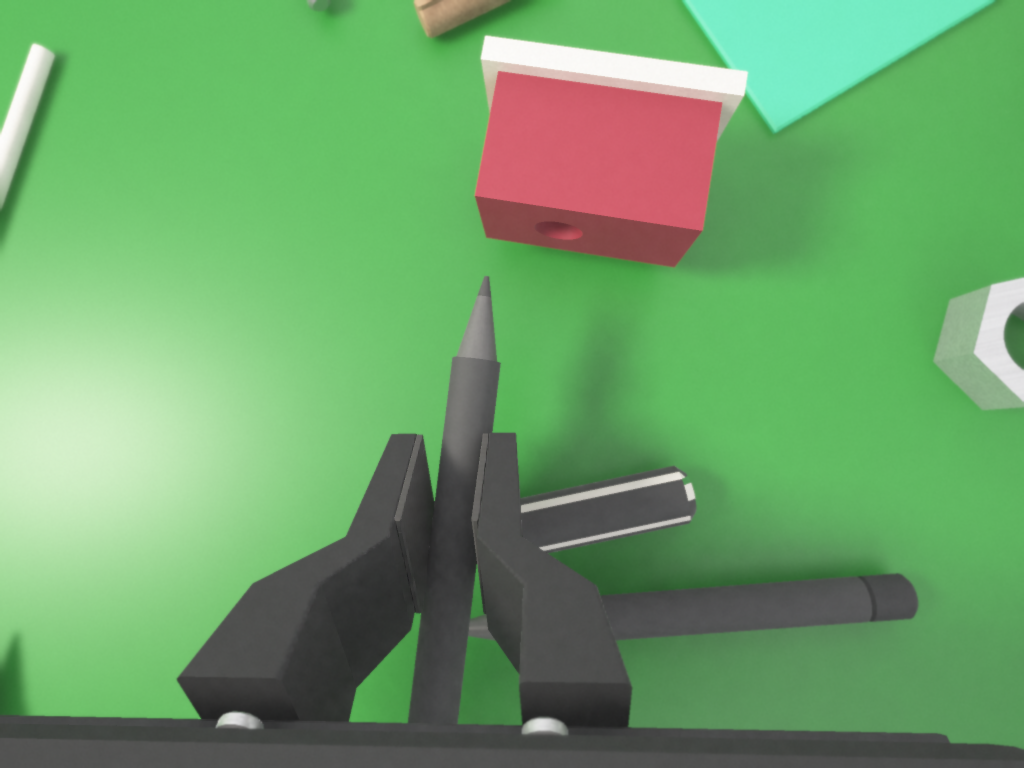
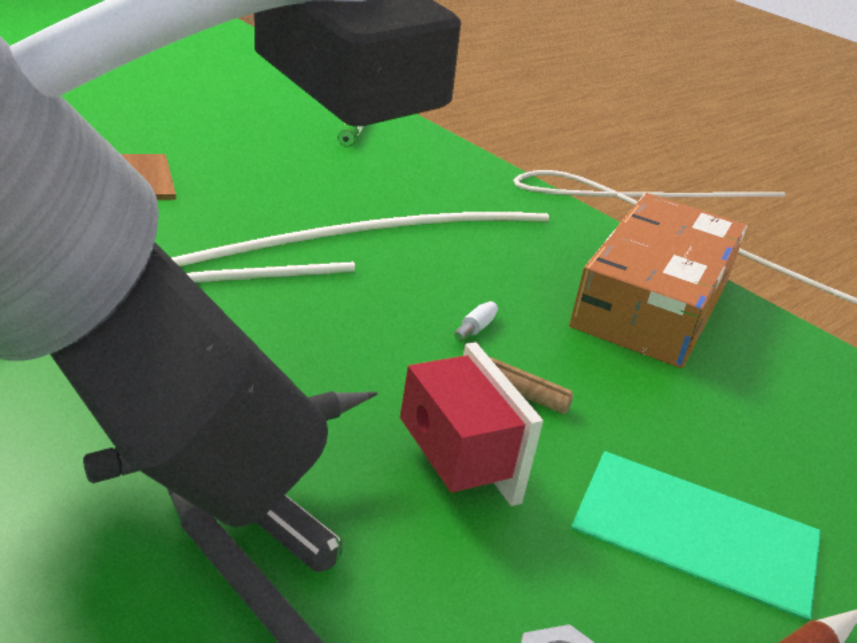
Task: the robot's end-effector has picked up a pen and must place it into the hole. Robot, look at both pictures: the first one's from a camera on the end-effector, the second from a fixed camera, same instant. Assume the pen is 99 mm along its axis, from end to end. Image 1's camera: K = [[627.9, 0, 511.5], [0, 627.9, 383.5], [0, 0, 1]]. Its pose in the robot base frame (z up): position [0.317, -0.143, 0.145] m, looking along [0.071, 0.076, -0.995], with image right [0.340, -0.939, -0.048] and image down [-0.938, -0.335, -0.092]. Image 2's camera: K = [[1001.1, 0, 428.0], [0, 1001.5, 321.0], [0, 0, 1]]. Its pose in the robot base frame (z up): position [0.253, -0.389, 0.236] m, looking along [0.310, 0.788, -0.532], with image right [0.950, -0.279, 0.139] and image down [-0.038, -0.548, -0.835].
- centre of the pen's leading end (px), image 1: (486, 276)
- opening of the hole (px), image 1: (558, 230)
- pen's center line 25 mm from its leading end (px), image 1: (471, 406)
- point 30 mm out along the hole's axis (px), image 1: (532, 378)
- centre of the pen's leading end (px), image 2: (377, 393)
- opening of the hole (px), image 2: (422, 418)
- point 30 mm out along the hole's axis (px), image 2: (342, 434)
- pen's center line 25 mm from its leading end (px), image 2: (311, 410)
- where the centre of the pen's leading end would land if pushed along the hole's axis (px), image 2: (410, 387)
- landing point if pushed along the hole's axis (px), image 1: (498, 212)
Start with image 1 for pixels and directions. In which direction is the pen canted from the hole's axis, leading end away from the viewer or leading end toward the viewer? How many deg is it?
3° toward
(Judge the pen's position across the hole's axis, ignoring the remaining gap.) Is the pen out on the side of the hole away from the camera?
No
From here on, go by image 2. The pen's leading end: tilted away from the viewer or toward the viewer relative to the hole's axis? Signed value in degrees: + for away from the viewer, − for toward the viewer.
0
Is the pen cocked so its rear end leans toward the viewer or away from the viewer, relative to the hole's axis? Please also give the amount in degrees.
0°
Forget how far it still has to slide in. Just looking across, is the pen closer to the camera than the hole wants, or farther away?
farther away
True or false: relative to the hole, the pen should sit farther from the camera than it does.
False
